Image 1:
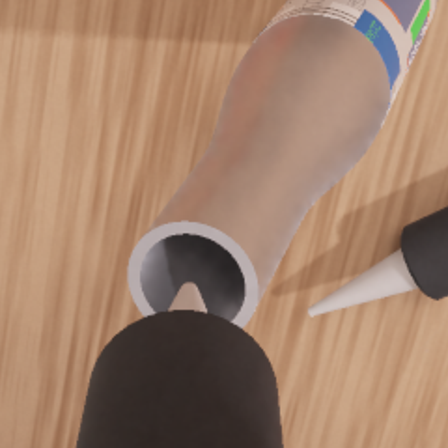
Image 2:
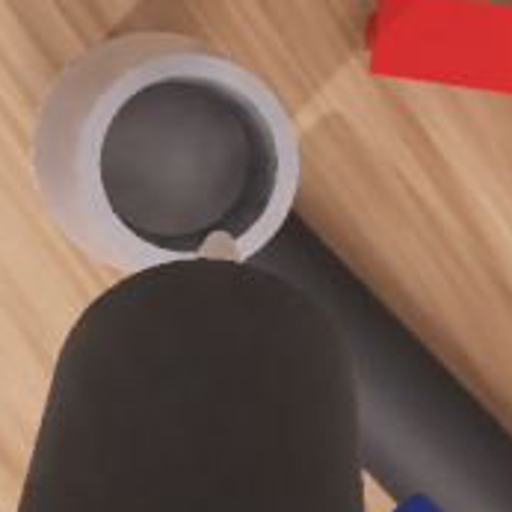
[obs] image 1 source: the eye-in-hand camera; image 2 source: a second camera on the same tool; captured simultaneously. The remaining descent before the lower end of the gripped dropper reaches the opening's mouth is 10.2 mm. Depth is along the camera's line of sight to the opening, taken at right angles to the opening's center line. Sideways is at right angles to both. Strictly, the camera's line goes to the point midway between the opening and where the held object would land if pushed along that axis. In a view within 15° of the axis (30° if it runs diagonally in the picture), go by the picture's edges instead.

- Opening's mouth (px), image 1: (192, 283)
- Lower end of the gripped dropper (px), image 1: (189, 291)
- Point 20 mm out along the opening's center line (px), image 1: (137, 371)
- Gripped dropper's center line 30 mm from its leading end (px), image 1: (182, 414)
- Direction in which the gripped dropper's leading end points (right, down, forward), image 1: [-0.04, -0.33, 0.94]
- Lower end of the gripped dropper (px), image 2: (219, 244)
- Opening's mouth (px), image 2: (189, 164)
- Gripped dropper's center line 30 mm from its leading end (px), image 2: (202, 426)
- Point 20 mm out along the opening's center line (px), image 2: (206, 170)
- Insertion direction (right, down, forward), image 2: [-0.14, -0.07, 0.99]
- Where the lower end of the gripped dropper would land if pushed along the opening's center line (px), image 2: (209, 236)
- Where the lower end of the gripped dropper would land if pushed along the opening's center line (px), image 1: (214, 250)
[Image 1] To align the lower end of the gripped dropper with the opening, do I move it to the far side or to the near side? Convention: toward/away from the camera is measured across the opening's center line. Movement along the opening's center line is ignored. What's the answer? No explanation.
Far side
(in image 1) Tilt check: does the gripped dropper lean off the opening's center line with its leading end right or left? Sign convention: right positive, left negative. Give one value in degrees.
-10
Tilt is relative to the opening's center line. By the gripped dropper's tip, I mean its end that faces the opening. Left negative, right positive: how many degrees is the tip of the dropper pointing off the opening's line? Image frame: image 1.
-10°
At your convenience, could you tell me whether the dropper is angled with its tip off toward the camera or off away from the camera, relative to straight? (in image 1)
Away
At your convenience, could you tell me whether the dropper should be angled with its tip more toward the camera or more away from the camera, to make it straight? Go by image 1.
Toward
